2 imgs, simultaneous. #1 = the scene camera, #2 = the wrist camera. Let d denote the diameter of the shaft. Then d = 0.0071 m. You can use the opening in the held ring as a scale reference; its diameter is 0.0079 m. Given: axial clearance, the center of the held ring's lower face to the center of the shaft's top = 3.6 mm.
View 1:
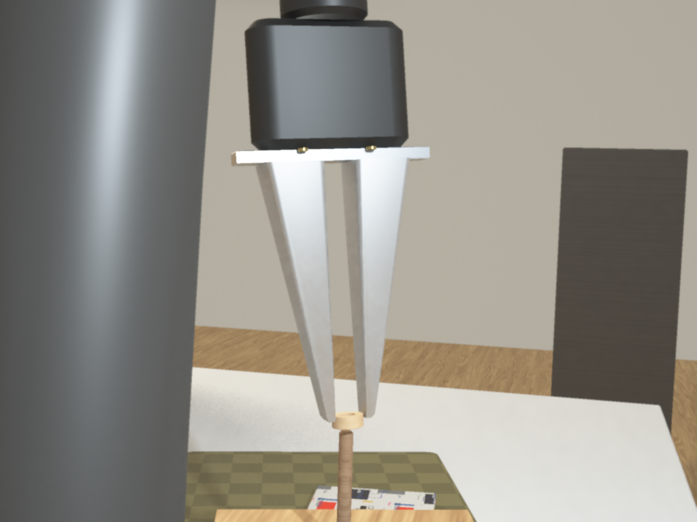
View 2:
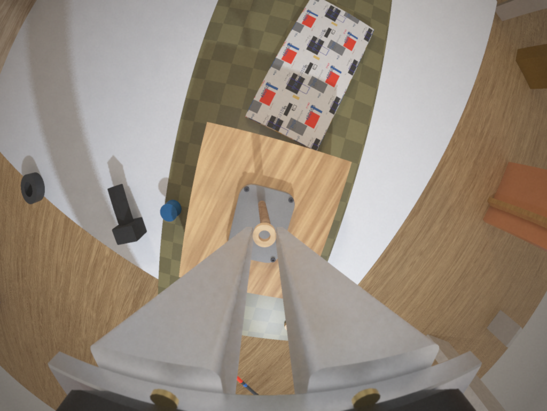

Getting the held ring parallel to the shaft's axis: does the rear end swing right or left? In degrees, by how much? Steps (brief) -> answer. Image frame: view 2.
Leading end at (264, 233)
10 mm back along its center line: (264, 237)
If it were straight, that would be at (265, 239)
The difference has a component of 0.7 px left
At about 1.56 px/mm, that's 0.7 / 1.56 = 0.4 mm
Its rear end leans asin(0.4 / 10) = 2° that way, so its leading end points right
Answer: 2° right
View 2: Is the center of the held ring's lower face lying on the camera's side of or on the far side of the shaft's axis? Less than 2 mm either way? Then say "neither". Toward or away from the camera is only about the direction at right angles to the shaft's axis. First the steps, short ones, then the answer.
View 2: leading end at (264, 233), shaft at (265, 224)
View 1: leading end at (347, 426), shaft at (346, 430)
Let g be the gap along the axis, d the offset away from view 2's camera, and s the offset to the right in view 2
s ≈ -1.8 mm
In view 2 it looks 5.8 mm out along the axis: 0.34 g + 0.94 d + 0.01 s = 5.8
In view 1 it looks 2.1 mm out along the axis: 0.96 g - 0.24 d + 0.13 s = 2.1
Solving: g = 3.6 mm, d = 4.9 mm
Answer: far side
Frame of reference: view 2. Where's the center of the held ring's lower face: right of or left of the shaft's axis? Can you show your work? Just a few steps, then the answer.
Leading end at (264, 233), shaft at (265, 224)
Gap along the axis ≈ 3.6 mm
Pushed straight on, it lands at (264, 231)
Its miss has a component of 2.5 px left
Scale that way ≈ 1.45 px/mm
Offset = 2.5 / 1.45 = 1.7 mm
Answer: left
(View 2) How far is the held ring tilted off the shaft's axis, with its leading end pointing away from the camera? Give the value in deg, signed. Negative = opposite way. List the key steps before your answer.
If it were straight, the held ring would be seen about 22° from end-on
It's seen about 16° from end-on
Its rear end leans 22 - 16 = 6° towards the camera, so its leading end points away from the camera
Answer: 6
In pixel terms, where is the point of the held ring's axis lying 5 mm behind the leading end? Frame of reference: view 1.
(347, 416)
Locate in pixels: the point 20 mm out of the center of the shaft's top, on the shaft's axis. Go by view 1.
(347, 391)
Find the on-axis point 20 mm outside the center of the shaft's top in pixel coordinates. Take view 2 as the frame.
(267, 235)
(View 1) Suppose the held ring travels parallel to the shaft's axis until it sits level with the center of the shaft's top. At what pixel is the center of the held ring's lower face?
(347, 433)
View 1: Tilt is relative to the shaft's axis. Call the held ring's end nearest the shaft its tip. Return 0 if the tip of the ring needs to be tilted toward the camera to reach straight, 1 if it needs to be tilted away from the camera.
1
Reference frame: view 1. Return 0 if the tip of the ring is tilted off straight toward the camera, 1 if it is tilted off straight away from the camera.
0
